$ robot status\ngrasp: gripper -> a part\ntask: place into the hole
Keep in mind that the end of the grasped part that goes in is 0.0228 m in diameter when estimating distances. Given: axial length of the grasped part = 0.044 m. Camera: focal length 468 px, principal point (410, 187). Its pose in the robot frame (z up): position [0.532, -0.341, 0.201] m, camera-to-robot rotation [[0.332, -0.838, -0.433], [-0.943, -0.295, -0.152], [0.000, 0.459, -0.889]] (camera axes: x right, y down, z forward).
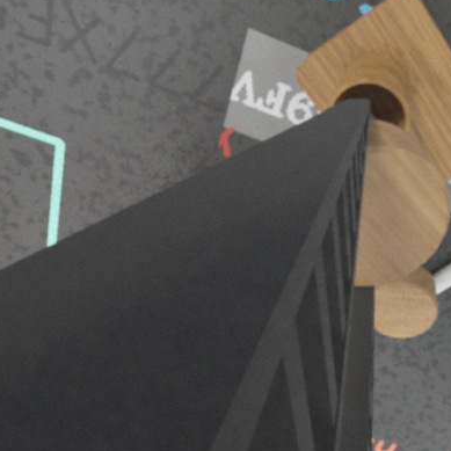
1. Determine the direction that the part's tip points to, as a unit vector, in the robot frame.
[-0.06, 0.23, -0.97]
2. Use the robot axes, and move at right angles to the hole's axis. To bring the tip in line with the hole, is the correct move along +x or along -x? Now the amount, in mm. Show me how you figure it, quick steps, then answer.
Move right ≈ 4.8 mm, along [0.02, -1.00, 0.00]
Move farther from the camera ≈ -0.3 mm, along [-1.00, -0.02, 0.00]
x: 4.8 × 0.02 + -0.3 × -1.0 = 0.4 mm
=> 0.4 mm +x
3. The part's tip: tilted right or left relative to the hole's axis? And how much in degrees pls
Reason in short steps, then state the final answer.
Tip at (345, 138)
30 mm back along its center line: (362, 189)
If it were straight, that would be at (328, 189)
The difference has a component of 32.4 px right
At about 4.62 px/mm, that's 32.4 / 4.62 = 7.0 mm
Its rear end leans asin(7.0 / 30) = 13° that way, so its tip points left
=> 13° left
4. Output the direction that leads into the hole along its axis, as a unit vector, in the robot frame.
[0.00, 0.00, -1.00]
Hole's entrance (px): (368, 120)
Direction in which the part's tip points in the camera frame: [-0.24, -0.46, 0.86]
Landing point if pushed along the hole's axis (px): (353, 116)
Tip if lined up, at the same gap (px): (362, 142)
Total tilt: 14°
